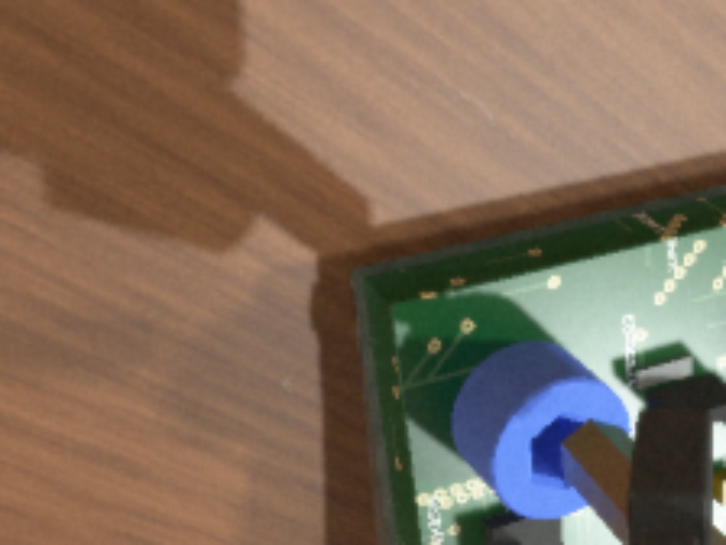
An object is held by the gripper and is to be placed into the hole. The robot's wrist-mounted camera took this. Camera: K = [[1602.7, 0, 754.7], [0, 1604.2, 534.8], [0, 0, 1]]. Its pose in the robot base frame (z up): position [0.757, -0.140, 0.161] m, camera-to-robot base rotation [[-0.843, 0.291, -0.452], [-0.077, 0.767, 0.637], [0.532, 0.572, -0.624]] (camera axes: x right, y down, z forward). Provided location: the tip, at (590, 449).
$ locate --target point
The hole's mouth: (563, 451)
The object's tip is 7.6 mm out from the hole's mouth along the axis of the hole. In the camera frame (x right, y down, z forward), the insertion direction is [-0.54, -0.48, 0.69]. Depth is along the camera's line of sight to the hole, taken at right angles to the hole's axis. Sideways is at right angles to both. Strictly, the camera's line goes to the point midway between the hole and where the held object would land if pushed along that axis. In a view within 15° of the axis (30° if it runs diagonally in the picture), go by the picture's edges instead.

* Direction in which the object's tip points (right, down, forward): [-0.47, -0.48, 0.74]
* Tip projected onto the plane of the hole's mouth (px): (561, 421)
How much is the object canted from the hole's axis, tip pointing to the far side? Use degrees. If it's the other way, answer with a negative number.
4
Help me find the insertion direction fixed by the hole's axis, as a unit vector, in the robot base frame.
[0.00, 0.12, -0.99]
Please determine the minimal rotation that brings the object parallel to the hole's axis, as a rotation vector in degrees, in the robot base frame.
[-1, -4, -1]
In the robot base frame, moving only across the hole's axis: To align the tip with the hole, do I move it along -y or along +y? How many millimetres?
+y, 4 mm
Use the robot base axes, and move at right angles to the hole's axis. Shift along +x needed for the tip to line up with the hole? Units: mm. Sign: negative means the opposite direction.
0
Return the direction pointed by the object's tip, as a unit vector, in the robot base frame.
[-0.08, 0.14, -0.99]
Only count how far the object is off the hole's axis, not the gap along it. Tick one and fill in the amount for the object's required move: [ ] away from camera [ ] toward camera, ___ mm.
Away from camera, 3 mm
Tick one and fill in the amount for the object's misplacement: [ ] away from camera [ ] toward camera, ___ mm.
Toward camera, 3 mm
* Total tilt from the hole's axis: 5°
